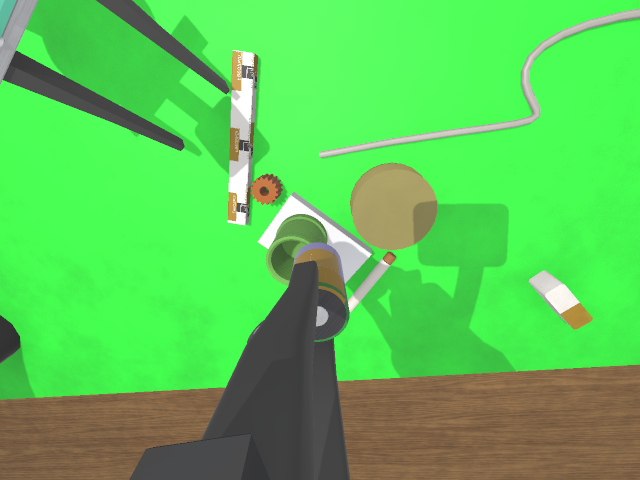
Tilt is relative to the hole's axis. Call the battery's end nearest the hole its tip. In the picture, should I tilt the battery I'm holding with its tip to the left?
No
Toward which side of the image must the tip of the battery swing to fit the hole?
Right
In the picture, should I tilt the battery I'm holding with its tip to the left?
No
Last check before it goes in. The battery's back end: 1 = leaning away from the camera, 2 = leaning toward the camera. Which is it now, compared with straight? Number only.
2
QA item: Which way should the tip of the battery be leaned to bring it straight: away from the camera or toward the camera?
The tip should be leaned 3° toward the camera.
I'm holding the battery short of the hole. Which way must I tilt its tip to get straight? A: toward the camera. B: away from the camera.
A
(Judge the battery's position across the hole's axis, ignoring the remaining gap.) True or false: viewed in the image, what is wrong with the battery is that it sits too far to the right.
True
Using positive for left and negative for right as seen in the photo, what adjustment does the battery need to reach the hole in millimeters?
+17 mm
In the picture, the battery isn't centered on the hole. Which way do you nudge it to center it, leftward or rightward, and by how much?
Leftward, 17 mm
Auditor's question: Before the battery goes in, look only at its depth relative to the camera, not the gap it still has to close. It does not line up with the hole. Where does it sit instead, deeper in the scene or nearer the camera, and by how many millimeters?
Nearer the camera, 9 mm
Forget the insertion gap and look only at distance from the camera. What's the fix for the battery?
Move it away from the camera.
